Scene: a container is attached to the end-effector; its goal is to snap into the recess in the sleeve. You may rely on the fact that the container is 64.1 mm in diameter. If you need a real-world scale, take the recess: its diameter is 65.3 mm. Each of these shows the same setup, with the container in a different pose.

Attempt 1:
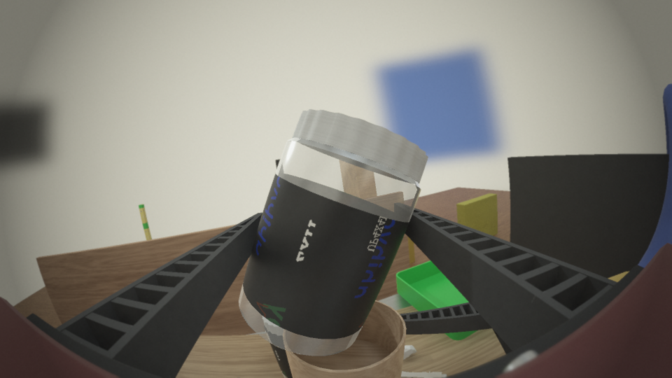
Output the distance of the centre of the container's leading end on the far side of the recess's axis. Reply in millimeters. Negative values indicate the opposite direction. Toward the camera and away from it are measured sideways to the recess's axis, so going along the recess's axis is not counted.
-0.5

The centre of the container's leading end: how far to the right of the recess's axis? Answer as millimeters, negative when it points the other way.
-23.5

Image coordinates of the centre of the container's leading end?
(298,315)

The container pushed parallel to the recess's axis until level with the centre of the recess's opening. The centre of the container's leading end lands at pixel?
(301,332)

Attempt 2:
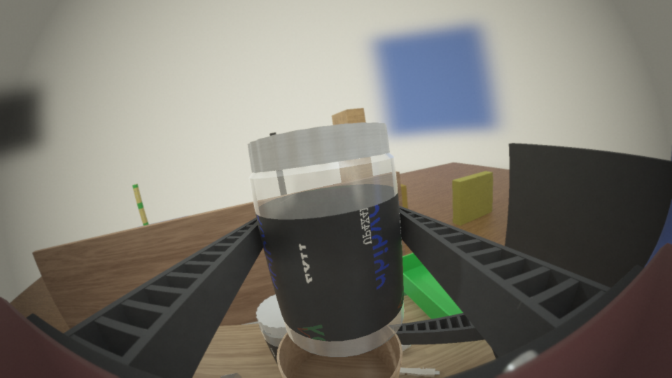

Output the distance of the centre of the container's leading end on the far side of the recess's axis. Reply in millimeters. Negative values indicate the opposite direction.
+12.0

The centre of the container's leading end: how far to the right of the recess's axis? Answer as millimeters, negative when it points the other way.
+4.2

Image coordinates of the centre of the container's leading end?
(344,316)

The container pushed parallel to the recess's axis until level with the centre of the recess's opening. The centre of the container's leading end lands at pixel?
(345,333)
